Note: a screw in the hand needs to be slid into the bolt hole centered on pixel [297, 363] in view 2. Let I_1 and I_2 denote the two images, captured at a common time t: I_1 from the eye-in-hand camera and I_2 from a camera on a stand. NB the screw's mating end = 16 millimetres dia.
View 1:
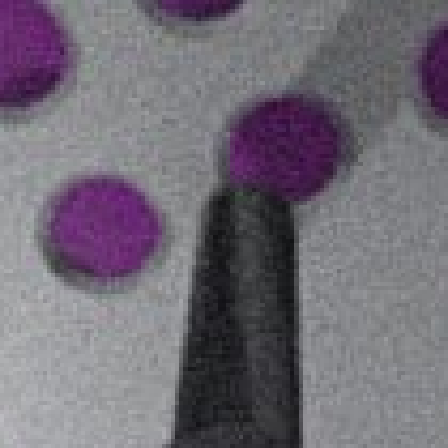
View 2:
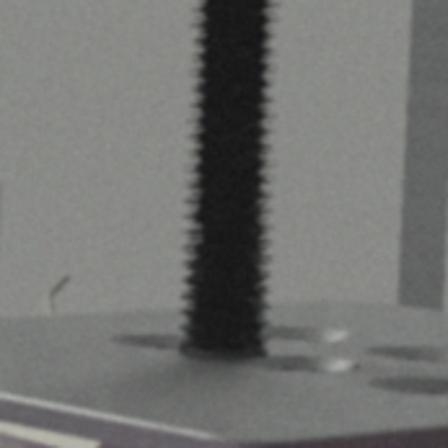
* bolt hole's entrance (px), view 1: [285, 157]
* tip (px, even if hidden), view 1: [247, 226]
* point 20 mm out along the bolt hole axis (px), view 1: [290, 208]
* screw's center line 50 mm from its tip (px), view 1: [239, 385]
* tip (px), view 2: [223, 354]
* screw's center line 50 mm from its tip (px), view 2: [233, 57]
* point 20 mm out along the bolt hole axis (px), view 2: [302, 244]
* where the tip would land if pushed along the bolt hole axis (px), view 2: [223, 358]
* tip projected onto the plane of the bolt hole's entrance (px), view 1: [247, 224]
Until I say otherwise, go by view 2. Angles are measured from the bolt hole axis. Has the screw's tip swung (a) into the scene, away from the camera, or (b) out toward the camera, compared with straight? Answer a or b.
b
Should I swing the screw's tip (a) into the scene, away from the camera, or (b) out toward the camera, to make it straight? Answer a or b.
a
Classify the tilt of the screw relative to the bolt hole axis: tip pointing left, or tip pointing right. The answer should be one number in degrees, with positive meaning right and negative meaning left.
0.8
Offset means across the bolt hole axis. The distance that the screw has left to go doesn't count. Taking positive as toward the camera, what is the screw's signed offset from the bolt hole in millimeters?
-2 mm
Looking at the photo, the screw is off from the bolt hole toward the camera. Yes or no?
No
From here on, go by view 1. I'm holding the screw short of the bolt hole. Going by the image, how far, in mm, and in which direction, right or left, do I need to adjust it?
6 mm, right
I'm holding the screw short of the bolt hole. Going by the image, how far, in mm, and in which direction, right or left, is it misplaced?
6 mm, left
